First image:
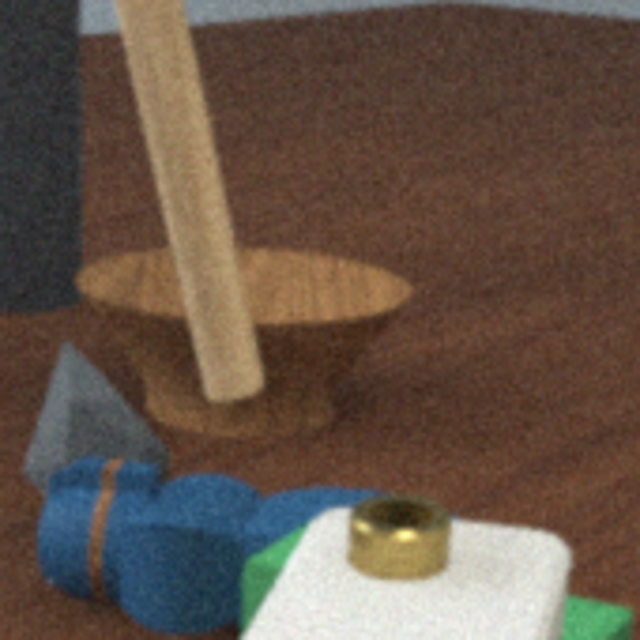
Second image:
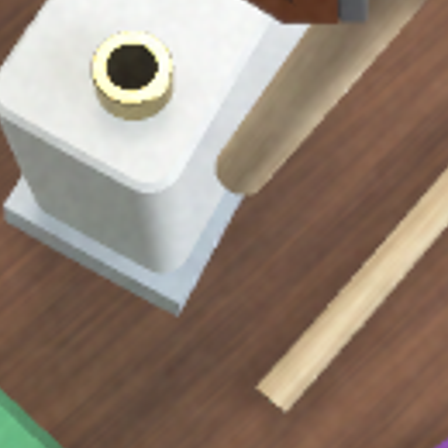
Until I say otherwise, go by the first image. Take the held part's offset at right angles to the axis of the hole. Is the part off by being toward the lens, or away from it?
Away from the lens, 14 mm.
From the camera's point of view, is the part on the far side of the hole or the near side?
The far side
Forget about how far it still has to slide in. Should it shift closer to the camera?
Yes
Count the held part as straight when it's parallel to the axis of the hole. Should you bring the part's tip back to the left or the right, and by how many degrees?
The left, 12°
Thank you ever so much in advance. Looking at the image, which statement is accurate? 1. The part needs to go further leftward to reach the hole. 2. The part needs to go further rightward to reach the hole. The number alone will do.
2
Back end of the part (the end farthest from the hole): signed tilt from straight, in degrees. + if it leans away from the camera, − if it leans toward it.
-2°
